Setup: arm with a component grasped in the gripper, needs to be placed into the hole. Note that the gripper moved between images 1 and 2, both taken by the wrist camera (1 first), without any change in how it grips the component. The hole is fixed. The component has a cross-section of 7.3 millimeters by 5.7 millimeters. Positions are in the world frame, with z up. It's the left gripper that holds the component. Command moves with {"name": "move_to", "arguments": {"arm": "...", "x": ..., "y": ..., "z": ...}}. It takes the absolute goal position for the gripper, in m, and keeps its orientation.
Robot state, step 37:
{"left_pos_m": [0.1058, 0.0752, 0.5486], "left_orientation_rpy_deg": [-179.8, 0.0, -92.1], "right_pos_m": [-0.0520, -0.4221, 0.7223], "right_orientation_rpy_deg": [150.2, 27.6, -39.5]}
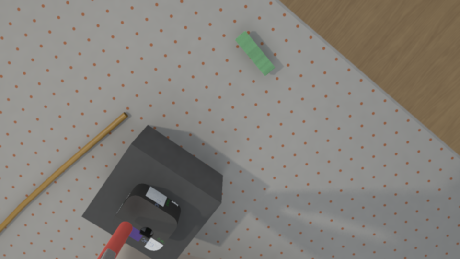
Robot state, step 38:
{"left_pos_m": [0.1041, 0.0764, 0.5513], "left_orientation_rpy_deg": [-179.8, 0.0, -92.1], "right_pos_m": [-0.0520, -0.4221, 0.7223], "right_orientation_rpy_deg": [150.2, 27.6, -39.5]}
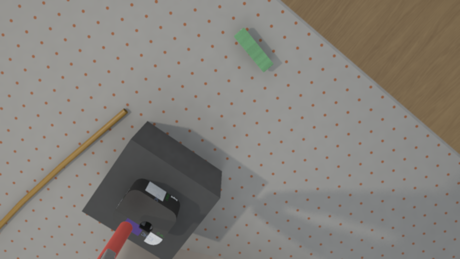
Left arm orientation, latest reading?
[-179.8, 0.0, -92.1]
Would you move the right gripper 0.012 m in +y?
{"name": "move_to", "arguments": {"arm": "right", "x": -0.0520, "y": -0.4101, "z": 0.7223}}
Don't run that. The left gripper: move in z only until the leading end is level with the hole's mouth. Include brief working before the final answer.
Now at [0.1041, 0.0764, 0.5513]
Move by [0.0000, 0.0000, -0.0107]
x: 0.1041 + 0.0000 = 0.1041
y: 0.0764 + 0.0000 = 0.0764
z: 0.5513 - 0.0107 = 0.5406
So: {"name": "move_to", "arguments": {"arm": "left", "x": 0.1041, "y": 0.0764, "z": 0.5406}}
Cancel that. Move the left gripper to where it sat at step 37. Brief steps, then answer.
Now at [0.1041, 0.0764, 0.5513]
Move by [0.0017, -0.0012, -0.0027]
x: 0.1041 + 0.0017 = 0.1058
y: 0.0764 - 0.0012 = 0.0752
z: 0.5513 - 0.0027 = 0.5486
So: {"name": "move_to", "arguments": {"arm": "left", "x": 0.1058, "y": 0.0752, "z": 0.5486}}
